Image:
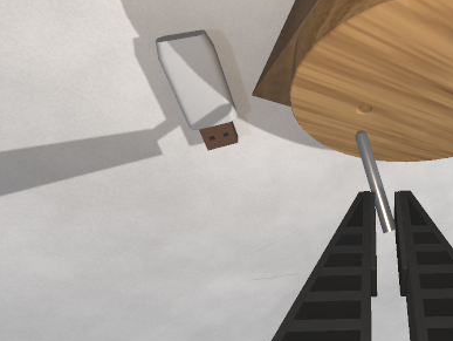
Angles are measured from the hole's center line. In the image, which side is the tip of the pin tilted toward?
Left
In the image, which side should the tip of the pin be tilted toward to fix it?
Right
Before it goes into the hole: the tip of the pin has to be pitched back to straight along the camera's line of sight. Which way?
Away from the lens
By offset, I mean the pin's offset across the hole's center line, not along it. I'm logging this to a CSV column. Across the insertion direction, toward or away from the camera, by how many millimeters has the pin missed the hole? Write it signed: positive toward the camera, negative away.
1.3
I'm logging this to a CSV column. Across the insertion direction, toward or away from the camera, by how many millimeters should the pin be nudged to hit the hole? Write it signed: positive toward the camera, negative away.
-1.3
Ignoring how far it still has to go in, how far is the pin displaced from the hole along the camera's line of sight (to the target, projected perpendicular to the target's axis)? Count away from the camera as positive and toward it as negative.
-1.3 mm
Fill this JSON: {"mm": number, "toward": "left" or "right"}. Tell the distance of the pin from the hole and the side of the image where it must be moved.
{"mm": 2.0, "toward": "right"}
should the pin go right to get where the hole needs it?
yes
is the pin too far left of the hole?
yes
